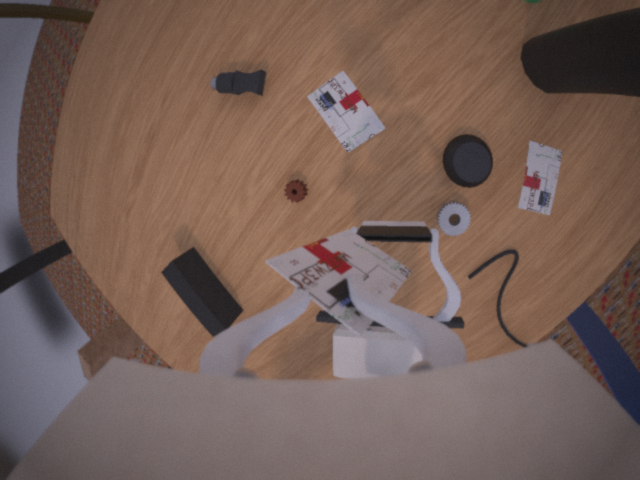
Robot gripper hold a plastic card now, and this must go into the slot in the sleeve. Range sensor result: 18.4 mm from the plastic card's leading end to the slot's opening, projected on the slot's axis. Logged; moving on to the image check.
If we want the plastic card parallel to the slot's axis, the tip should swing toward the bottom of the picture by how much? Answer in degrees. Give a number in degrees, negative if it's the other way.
0
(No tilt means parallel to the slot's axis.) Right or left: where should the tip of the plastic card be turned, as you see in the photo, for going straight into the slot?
left
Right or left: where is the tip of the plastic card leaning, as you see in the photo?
right
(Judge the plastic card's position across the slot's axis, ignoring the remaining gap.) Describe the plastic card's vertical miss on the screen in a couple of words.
Too far down
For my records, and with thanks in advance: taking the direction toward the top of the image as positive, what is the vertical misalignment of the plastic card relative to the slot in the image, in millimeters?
-4.4 mm
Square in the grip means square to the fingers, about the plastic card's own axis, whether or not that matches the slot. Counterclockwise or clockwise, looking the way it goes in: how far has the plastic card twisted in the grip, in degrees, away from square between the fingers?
clockwise, 29 degrees
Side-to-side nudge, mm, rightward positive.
9.9 mm
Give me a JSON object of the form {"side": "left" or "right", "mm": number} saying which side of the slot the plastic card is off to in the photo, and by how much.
{"side": "left", "mm": 9.9}
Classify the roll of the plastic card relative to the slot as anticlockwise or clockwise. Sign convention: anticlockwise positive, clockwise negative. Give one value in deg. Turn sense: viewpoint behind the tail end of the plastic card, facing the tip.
-28
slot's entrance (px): (394, 238)
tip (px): (379, 249)
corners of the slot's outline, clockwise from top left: (357, 235), (430, 237), (430, 241), (357, 239)
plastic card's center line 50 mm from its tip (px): (347, 271)
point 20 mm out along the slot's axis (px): (394, 245)
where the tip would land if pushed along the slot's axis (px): (380, 243)
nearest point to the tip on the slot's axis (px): (394, 244)
